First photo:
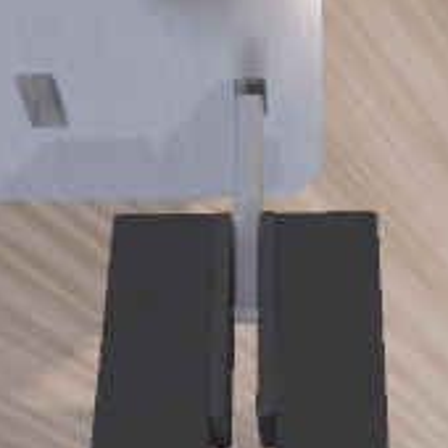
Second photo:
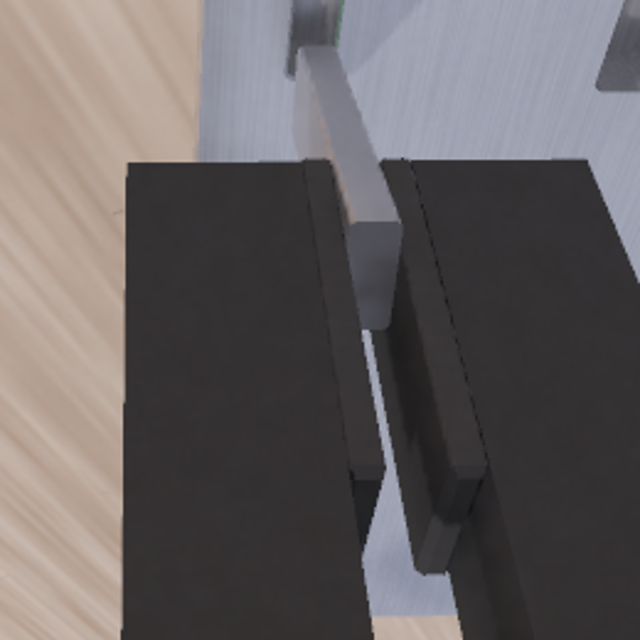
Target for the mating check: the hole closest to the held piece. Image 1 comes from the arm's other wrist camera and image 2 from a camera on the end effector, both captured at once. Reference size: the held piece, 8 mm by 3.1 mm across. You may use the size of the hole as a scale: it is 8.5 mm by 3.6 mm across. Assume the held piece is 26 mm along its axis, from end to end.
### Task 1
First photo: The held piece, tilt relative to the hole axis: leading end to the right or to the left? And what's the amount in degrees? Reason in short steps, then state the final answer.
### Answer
Leading end at (249, 107)
20 mm back along its center line: (248, 265)
If it were straight, that would be at (246, 251)
The difference has a component of 2.3 px to the right
At about 8.73 px/mm, that's 2.3 / 8.73 = 0.3 mm
Its back end leans asin(0.3 / 20) = 1° that way, so its leading end points to the left
Final answer: left, 1 degree

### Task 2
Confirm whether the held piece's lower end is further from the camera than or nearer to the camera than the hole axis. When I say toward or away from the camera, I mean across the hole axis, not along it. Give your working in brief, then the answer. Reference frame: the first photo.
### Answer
The first photo: leading end at (249, 107), hole at (251, 98)
The second photo: leading end at (314, 92), hole at (313, 36)
Let g be the gap along the axis, d the offset away from the first photo's camera, and s the offset to the right in the first photo
s ≈ -0.1 mm
In the first photo it looks 1.0 mm out along the axis: 0.81 g + 0.59 d = 1.0
In the second photo it looks 4.4 mm out along the axis: 0.59 g - 0.77 d - 0.25 s = 4.4
Solving: g = 3.4 mm, d = -3.0 mm
Final answer: nearer

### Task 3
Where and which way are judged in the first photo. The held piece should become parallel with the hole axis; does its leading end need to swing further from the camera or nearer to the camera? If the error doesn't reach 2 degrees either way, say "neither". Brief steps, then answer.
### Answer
If it were straight, the held piece would be seen about 55° from end-on
It's seen about 67° from end-on
Its back end leans 67 - 55 = 12° further from the camera, so its leading end points nearer to the camera
Final answer: further

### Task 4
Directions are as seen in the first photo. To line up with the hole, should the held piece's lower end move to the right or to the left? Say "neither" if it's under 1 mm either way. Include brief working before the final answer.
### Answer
Leading end at (249, 107), hole at (251, 98)
Gap along the axis ≈ 3.4 mm
Pushed straight in, it lands at (250, 84)
Its miss has a component of 1.0 px to the left
Scale that way ≈ 7.98 px/mm
Offset = 1.0 / 7.98 = 0.1 mm
Final answer: neither
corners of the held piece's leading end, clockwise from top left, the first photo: (234, 94), (261, 94), (264, 119), (239, 119)
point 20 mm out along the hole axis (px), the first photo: (247, 237)
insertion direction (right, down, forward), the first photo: [0.00, -0.82, 0.58]
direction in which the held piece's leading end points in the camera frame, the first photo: [0.00, -0.92, 0.38]
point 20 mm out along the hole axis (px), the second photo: (346, 209)
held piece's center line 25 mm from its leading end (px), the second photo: (367, 268)
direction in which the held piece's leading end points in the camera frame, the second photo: [0.00, -0.54, 0.84]
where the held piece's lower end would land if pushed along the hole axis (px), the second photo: (309, 66)

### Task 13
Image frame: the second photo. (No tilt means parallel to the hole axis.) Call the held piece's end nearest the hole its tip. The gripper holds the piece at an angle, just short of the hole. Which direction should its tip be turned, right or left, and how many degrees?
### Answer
Right, 3 degrees

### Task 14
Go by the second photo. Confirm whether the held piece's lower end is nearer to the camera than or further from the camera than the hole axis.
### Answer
further

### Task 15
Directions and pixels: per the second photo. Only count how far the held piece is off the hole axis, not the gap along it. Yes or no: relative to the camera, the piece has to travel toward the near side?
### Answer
Yes
